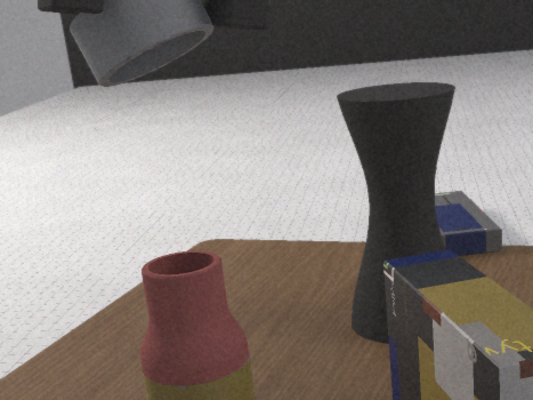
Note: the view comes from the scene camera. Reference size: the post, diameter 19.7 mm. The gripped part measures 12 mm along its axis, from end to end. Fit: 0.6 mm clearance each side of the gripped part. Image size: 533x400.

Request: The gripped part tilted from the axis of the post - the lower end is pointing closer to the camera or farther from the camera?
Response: closer
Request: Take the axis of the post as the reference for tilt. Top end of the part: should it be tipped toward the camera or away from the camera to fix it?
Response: toward
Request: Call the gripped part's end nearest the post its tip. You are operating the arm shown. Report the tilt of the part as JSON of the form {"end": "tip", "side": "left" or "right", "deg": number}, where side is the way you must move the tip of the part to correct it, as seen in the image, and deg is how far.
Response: {"end": "tip", "side": "left", "deg": 19.6}
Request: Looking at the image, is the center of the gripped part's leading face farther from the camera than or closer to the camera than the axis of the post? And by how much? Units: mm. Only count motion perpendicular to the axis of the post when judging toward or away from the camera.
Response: closer, 28.5 mm
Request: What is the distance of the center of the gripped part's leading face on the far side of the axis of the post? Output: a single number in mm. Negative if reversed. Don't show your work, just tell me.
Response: -28.5
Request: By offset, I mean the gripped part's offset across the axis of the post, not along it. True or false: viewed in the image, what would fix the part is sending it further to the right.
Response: False
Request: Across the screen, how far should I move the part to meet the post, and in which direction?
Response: 1.5 mm to the left
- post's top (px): [181, 263]
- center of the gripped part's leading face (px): [157, 57]
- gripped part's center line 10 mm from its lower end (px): [132, 9]
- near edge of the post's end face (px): [182, 275]
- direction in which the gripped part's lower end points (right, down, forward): [0.46, 0.88, 0.13]
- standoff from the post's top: 51.2 mm
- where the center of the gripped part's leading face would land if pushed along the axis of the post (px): [194, 302]
